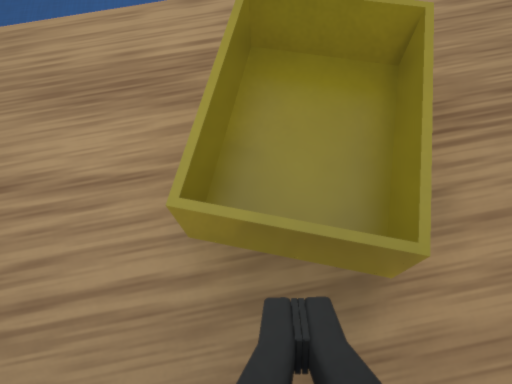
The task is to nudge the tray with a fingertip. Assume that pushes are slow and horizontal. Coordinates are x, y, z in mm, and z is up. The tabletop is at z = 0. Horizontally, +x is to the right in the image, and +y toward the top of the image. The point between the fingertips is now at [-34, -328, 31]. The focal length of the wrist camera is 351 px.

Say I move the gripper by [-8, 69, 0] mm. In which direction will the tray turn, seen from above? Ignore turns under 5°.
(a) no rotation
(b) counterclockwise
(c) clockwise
c

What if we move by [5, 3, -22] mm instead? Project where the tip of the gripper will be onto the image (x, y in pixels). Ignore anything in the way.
[304, 311]
